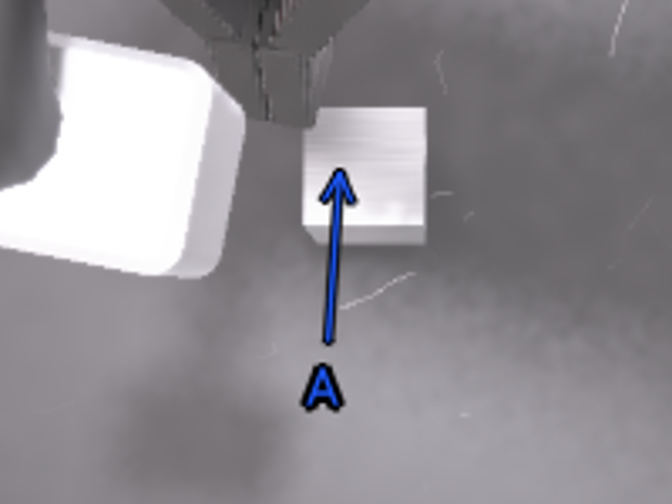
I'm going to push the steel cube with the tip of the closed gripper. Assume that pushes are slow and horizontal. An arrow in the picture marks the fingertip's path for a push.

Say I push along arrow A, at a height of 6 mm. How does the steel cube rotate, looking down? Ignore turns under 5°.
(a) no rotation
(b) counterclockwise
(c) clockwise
c
